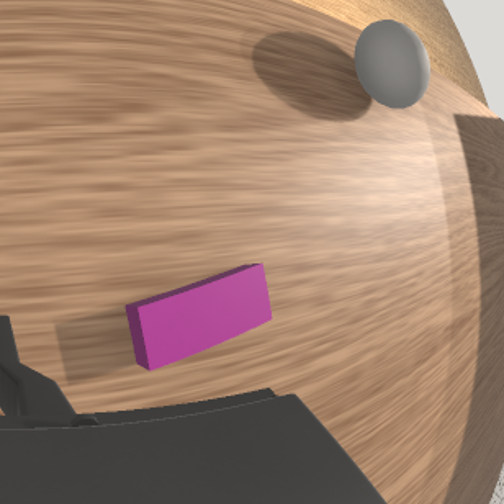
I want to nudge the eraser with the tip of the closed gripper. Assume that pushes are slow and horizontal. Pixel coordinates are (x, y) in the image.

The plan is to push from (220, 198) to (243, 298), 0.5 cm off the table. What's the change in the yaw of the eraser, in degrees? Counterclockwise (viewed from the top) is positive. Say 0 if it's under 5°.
-37
